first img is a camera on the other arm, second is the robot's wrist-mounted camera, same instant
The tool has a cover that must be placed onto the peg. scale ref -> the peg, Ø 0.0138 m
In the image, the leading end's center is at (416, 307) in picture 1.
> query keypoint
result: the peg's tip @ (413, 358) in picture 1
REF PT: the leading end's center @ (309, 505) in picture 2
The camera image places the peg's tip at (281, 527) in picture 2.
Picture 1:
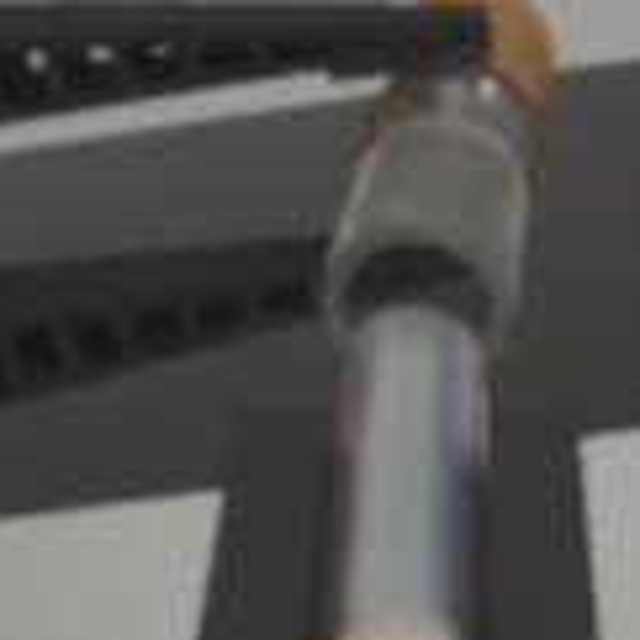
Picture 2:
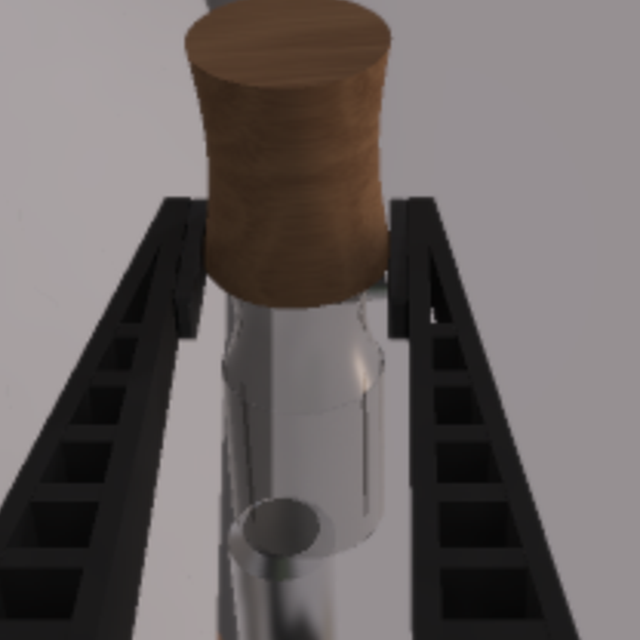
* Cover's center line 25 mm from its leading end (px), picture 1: (442, 194)
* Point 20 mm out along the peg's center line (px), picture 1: (418, 261)
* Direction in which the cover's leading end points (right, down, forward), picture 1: [-0.09, 0.53, -0.84]
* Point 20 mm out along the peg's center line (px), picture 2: (273, 418)
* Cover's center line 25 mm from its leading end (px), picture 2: (302, 349)
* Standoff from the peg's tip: 3.4 mm
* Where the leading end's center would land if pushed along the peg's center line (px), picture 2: (310, 522)
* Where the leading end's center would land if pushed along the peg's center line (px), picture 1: (415, 325)
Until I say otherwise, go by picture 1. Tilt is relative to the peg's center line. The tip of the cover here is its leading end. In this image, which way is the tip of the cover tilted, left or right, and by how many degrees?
Left, 5 degrees
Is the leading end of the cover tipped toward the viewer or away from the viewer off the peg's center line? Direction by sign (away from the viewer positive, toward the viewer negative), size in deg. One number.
1
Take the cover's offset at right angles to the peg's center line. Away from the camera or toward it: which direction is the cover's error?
Toward the camera.
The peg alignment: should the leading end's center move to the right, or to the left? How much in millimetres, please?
0.0 mm
